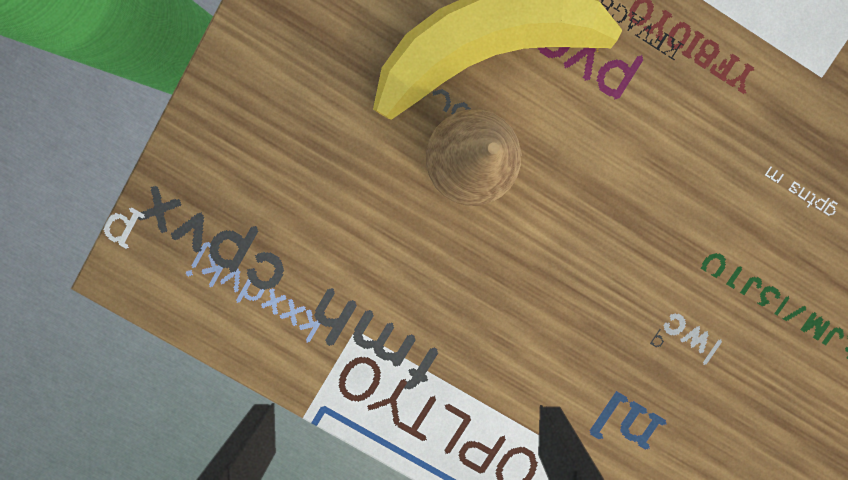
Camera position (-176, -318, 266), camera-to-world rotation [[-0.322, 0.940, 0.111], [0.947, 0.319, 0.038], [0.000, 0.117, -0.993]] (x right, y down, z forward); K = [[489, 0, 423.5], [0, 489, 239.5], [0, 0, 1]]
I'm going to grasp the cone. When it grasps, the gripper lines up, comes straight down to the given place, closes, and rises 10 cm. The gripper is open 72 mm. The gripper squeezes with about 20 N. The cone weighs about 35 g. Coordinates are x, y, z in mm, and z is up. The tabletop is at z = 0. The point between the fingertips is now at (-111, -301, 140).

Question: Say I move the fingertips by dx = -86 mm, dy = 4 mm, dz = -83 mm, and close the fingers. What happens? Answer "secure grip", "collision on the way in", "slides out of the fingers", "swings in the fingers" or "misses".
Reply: secure grip

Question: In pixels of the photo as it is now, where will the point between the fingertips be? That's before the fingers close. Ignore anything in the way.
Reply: (487, 151)

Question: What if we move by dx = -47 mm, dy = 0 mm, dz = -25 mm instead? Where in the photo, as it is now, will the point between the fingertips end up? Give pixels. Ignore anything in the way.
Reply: (457, 253)

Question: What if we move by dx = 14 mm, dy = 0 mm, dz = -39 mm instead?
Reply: (398, 410)

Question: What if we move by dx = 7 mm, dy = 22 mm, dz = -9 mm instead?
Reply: (471, 457)

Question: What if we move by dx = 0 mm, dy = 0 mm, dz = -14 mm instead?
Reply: (408, 405)

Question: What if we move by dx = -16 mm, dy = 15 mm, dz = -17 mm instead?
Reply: (472, 369)

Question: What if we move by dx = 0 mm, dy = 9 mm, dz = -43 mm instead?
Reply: (433, 375)

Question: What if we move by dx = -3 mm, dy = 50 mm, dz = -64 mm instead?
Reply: (531, 380)
